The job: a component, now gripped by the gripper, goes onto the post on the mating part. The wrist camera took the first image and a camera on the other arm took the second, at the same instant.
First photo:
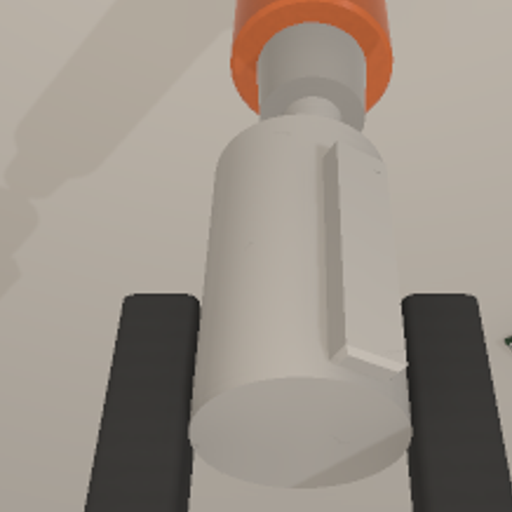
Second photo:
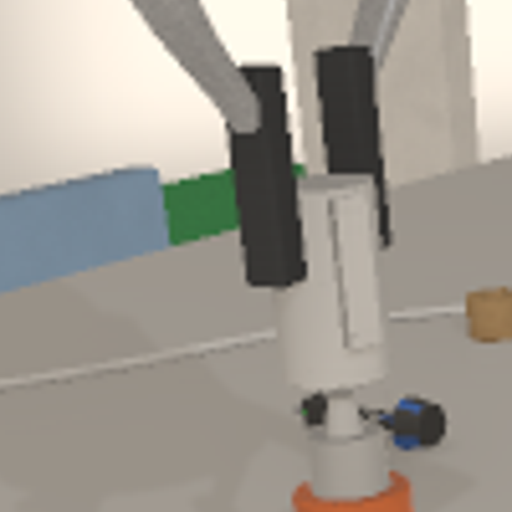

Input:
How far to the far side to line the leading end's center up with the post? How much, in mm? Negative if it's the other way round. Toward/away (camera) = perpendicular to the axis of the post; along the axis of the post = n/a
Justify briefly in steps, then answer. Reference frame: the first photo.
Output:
The first photo: leading end at [300, 180], post at [312, 157]
The second photo: leading end at [338, 375], post at [340, 394]
Let g be the gap along the axis, d the offset away from the first photo's camera, and s the offset to the right in the first photo
s ≈ -1.4 mm
In the first photo it looks 2.5 mm out along the axis: 0.66 g + 0.75 d + 0.01 s = 2.5
In the second photo it looks 3.2 mm out along the axis: 0.97 g + 0.14 d - 0.22 s = 3.2
Solving: g = 2.9 mm, d = 0.8 mm
Answer: -0.8
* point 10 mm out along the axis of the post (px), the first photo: [313, 221]
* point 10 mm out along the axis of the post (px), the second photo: [333, 335]
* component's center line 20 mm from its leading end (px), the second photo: [324, 255]
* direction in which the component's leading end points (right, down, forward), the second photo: [0.07, 0.93, 0.37]
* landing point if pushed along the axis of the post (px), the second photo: [340, 391]
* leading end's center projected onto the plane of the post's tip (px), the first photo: [300, 163]
